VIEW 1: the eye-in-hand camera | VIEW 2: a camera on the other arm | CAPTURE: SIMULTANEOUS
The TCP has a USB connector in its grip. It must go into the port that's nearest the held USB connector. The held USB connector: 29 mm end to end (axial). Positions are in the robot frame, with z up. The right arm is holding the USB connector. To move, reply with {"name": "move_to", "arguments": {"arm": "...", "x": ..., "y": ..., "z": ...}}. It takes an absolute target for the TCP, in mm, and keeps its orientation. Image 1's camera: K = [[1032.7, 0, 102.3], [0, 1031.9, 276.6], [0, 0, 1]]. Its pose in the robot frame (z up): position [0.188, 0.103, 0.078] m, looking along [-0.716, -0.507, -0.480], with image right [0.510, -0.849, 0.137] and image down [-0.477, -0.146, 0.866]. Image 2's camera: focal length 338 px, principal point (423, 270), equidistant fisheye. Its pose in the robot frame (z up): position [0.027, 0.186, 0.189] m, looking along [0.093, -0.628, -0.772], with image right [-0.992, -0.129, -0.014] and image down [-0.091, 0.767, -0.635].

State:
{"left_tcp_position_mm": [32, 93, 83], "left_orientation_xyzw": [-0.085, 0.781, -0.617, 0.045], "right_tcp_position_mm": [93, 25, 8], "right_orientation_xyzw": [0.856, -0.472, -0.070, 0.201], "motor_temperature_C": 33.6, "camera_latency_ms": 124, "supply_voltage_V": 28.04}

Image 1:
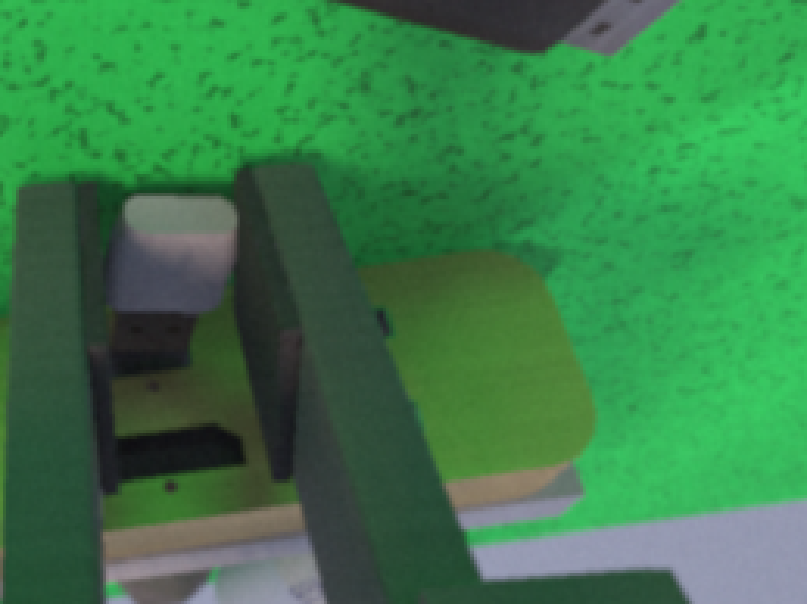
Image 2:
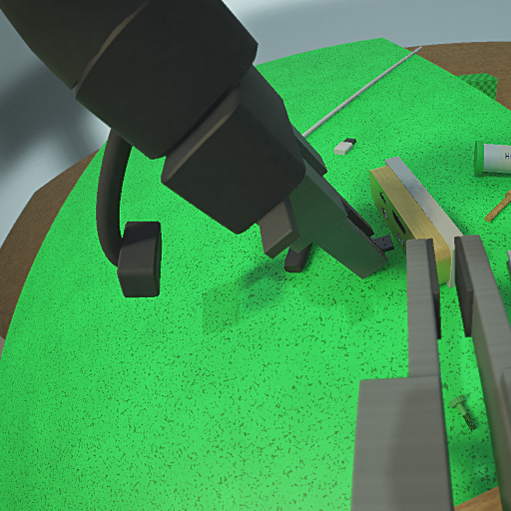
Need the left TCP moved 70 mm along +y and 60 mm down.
{"name": "move_to", "arguments": {"arm": "left", "x": 32, "y": 163, "z": 23}}
